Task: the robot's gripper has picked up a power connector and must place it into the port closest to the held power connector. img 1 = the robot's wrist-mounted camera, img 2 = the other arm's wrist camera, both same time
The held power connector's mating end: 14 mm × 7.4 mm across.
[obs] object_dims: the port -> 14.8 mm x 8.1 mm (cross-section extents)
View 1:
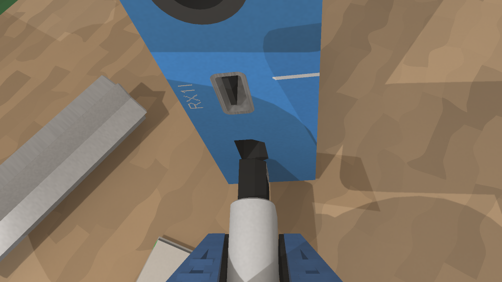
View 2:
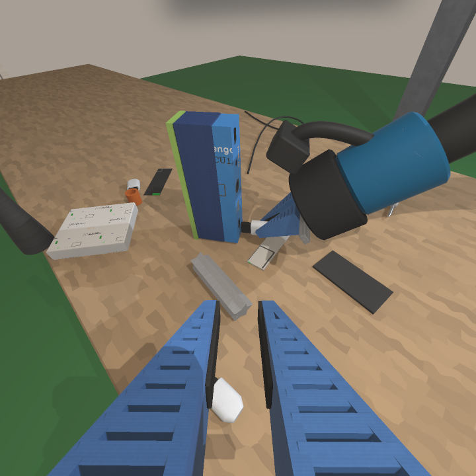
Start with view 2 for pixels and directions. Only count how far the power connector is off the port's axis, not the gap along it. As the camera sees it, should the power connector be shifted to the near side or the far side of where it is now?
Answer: the near side
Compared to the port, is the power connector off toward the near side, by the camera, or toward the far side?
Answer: Toward the far side, 4 mm.
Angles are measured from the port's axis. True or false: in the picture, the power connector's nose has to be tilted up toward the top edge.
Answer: True
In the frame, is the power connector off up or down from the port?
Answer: down
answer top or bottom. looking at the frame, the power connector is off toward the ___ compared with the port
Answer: bottom
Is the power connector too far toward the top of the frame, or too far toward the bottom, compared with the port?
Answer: Too far toward the bottom
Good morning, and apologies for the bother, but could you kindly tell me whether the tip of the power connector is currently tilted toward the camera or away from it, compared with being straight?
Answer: Away
